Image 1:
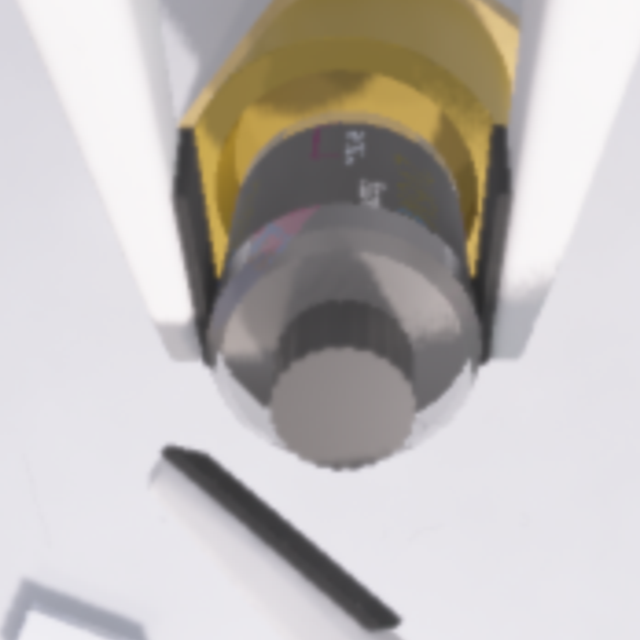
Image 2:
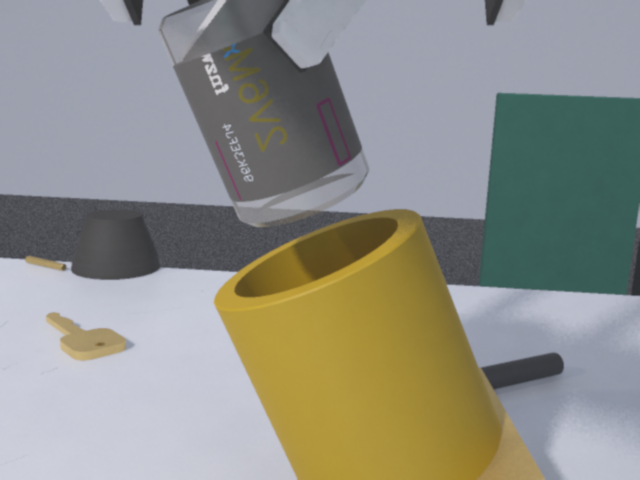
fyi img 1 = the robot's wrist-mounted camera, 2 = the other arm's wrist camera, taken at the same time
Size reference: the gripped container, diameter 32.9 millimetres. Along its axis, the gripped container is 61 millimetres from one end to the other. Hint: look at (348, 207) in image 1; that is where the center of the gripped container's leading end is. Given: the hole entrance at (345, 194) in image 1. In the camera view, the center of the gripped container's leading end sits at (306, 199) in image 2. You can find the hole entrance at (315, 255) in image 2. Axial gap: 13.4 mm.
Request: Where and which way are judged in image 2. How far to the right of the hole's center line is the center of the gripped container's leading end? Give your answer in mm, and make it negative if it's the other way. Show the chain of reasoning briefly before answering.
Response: Leading end at (306, 199), hole at (315, 255)
Gap along the axis ≈ 13.4 mm
Pushed straight in, it lands at (328, 249)
Its miss has a component of 13.7 px to the right
Scale that way ≈ 4.14 px/mm
Offset = 13.7 / 4.14 = 3.3 mm
Answer: 3.3
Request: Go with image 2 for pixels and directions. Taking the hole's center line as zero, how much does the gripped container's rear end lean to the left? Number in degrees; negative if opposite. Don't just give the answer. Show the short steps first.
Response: Leading end at (306, 199)
30 mm back along its center line: (258, 77)
If it were straight, that would be at (255, 78)
The difference has a component of 3.2 px to the right
At about 4.45 px/mm, that's 3.2 / 4.45 = 0.7 mm
Its rear end leans asin(0.7 / 30) = 1° that way, so its leading end points to the left
Answer: -1
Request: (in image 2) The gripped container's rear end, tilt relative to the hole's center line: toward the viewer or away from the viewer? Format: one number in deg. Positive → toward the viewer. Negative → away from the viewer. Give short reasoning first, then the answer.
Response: If it were straight, the gripped container would be seen about 81° from end-on
It's seen about 75° from end-on
Its rear end leans 81 - 75 = 6° toward the viewer, so its leading end points away from the viewer
Answer: 6
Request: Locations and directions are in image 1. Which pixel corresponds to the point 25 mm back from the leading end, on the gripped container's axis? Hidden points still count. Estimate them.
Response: (346, 275)
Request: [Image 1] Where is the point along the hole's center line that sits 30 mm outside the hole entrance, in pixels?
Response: (322, 264)
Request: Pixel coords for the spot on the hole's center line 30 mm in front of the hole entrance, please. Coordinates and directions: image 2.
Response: (265, 139)
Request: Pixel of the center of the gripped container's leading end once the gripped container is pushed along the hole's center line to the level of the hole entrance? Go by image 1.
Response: (357, 179)
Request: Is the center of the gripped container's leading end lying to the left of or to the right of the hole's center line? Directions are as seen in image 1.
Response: right
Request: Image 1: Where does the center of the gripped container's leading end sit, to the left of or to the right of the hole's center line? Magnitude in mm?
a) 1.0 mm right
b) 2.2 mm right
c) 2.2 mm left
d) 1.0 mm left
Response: a
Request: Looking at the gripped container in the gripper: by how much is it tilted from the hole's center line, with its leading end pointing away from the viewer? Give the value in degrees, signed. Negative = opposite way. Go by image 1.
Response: 0
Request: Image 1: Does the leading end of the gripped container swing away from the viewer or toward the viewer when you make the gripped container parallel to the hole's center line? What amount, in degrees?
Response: 0 degrees
